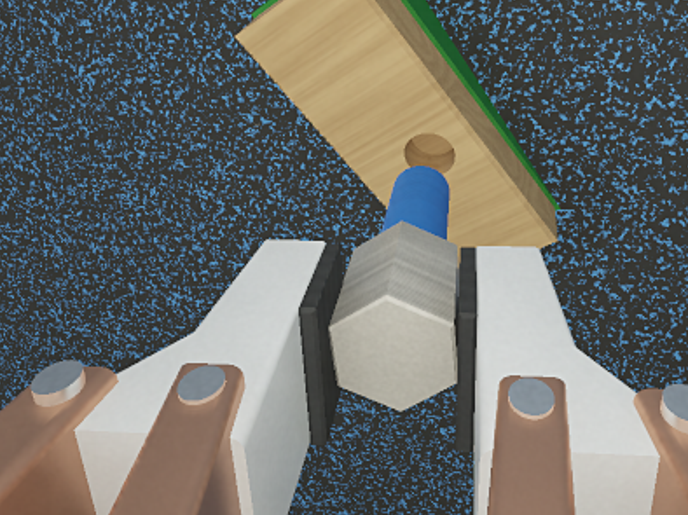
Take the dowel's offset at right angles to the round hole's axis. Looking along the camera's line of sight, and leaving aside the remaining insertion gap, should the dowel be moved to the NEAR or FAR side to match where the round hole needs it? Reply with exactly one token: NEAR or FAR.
FAR

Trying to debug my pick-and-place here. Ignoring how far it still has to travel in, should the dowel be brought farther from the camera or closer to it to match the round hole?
Farther

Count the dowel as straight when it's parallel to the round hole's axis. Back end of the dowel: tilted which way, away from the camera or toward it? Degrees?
Toward the camera, 10°

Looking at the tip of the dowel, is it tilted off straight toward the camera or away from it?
Away
